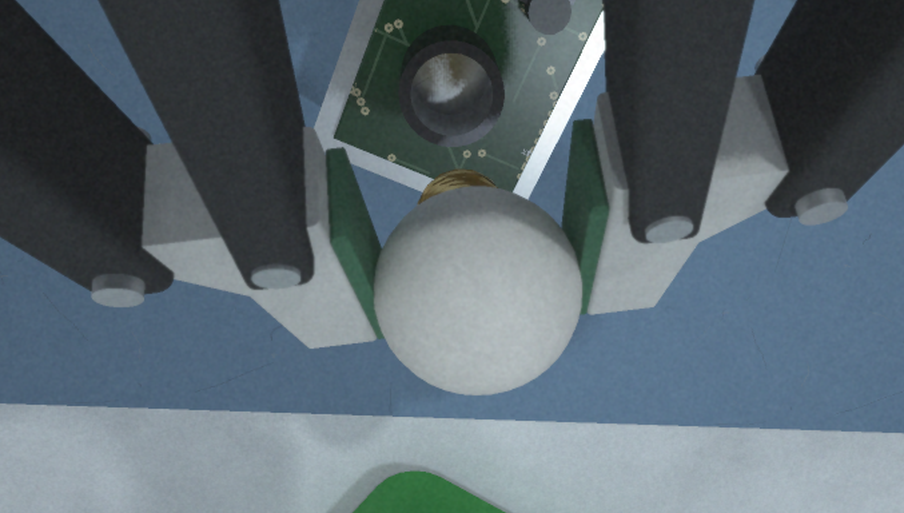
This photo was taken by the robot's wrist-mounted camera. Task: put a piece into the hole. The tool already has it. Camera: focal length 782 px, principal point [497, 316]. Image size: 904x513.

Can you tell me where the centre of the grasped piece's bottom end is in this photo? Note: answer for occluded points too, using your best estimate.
[461, 212]

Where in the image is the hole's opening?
[451, 95]

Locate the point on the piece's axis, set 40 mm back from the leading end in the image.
[486, 331]

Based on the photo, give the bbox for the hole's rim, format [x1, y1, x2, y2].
[410, 53, 492, 135]

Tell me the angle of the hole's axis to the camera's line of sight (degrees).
15 degrees

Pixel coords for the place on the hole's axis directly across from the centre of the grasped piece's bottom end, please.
[458, 151]

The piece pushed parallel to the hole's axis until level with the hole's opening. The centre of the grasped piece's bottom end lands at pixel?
[454, 147]

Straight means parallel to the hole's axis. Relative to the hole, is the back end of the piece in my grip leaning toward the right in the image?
Yes

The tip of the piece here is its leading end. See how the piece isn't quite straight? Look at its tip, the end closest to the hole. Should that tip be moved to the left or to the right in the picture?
Right

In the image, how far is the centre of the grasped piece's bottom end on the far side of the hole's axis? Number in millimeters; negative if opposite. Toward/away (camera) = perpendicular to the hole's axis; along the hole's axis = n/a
9.5

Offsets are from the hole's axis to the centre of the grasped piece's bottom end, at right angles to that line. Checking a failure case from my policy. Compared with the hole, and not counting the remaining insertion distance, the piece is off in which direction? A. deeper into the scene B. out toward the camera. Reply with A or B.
A

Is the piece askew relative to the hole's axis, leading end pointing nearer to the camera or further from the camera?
Further

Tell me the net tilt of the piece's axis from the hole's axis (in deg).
4 degrees
